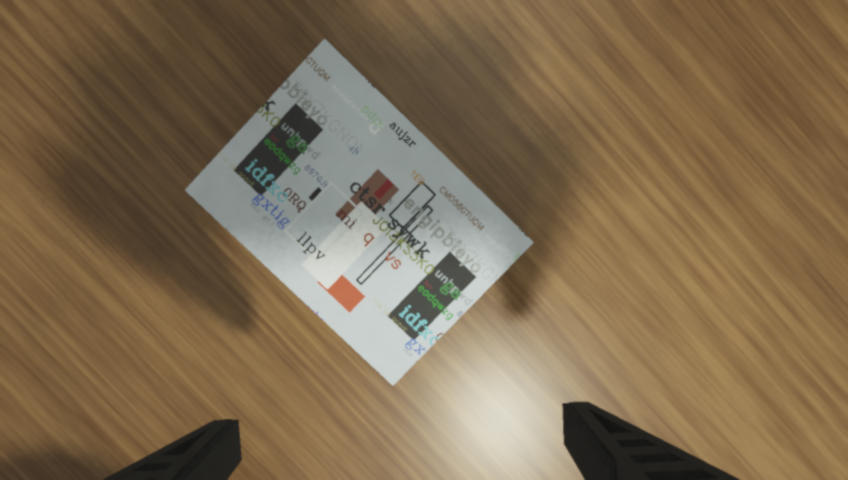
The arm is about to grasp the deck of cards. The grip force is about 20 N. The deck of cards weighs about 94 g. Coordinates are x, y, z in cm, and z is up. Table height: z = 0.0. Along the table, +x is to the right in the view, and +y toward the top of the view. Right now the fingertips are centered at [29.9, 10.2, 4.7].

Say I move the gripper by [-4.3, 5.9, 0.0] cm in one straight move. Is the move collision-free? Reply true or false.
true

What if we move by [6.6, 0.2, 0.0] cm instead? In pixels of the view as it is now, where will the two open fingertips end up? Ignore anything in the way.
[482, 430] and [806, 414]

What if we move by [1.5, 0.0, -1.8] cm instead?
[310, 411] and [592, 396]
